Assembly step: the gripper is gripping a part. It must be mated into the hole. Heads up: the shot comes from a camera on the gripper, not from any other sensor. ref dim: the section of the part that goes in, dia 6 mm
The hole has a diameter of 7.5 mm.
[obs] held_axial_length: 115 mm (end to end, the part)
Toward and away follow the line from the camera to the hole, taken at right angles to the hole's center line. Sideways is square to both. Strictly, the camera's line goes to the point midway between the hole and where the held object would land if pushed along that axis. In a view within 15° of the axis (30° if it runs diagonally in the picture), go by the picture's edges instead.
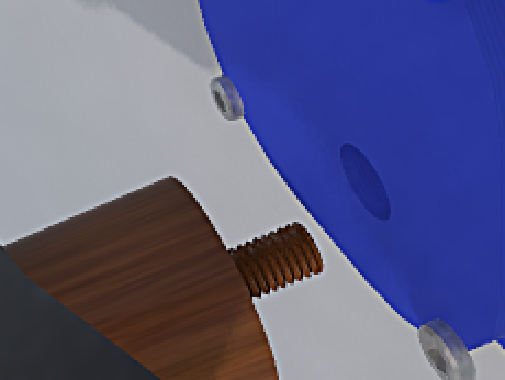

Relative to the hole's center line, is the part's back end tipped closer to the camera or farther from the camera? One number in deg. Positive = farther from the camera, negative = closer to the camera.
0
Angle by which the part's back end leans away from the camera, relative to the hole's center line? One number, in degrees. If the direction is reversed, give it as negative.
0
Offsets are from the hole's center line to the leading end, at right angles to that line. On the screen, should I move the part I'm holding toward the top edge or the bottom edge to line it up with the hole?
top
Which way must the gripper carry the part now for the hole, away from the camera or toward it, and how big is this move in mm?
Toward the camera, 19.3 mm.
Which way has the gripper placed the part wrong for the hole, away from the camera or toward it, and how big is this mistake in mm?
Away from the camera, 19.3 mm.
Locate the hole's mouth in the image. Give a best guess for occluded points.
[364, 181]
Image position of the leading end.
[309, 246]
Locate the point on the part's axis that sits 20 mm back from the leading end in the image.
[138, 316]
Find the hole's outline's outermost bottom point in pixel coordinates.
[386, 220]
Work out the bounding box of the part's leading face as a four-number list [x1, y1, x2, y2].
[294, 221, 324, 272]
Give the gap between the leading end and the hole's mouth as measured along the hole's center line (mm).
1.8 mm
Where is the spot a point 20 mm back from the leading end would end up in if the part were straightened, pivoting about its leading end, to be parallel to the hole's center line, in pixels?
[138, 316]
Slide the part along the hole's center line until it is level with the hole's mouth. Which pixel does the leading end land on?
[324, 240]
